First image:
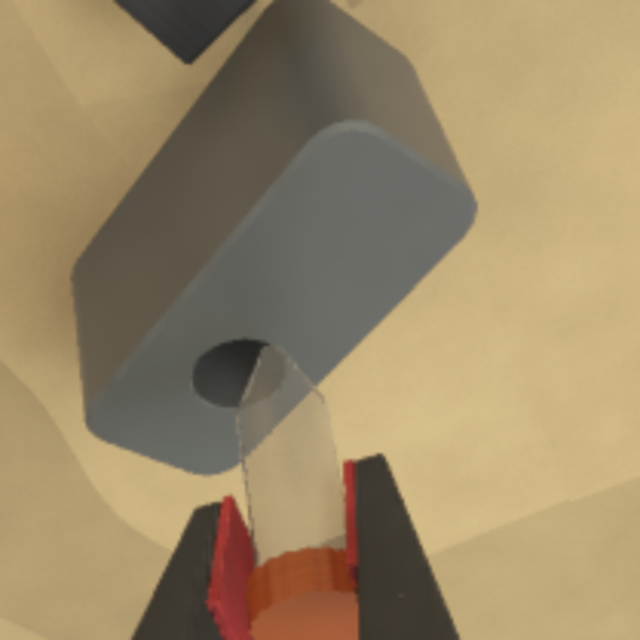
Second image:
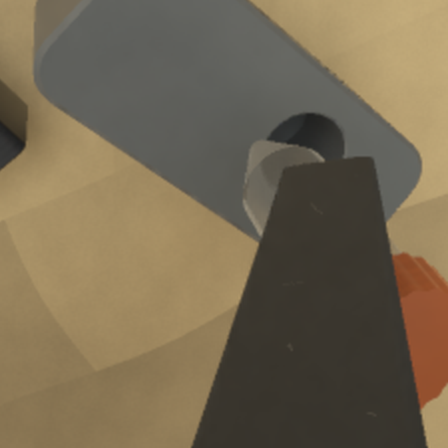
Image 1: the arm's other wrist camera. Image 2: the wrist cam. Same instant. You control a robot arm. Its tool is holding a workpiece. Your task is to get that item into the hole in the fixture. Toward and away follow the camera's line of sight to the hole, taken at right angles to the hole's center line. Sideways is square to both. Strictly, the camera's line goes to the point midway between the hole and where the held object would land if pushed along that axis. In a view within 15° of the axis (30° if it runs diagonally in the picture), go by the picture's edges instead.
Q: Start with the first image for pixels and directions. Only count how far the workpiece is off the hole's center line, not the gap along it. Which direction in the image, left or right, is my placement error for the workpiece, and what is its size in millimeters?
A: Right, 6.5 mm
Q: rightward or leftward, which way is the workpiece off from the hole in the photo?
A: rightward
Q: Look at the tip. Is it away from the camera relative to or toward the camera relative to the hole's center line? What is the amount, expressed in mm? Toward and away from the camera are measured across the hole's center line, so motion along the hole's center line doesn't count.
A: Toward, 10.5 mm
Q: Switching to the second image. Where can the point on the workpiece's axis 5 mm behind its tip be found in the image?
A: x=269, y=163
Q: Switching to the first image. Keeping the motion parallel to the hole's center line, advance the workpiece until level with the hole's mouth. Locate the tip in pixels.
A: x=265, y=325
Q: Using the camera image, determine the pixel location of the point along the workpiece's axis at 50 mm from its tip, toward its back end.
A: x=312, y=610
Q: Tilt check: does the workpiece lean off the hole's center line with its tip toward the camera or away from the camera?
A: Toward
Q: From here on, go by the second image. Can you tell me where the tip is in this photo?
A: x=259, y=149
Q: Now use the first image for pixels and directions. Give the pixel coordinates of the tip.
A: x=272, y=352
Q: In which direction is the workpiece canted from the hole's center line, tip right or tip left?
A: Right
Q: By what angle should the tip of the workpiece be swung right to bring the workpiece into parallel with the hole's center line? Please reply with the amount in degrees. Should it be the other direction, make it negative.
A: -4
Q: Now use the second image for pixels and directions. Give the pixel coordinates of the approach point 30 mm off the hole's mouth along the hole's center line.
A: x=366, y=236
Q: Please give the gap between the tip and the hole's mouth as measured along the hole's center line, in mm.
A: 6.7 mm
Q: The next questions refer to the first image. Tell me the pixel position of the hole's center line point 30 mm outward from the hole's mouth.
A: x=267, y=504
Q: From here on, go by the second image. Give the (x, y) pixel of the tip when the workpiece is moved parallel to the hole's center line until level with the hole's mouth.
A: x=250, y=134
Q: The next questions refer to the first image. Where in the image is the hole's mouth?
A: x=239, y=376
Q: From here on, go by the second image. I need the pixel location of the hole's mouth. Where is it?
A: x=305, y=155
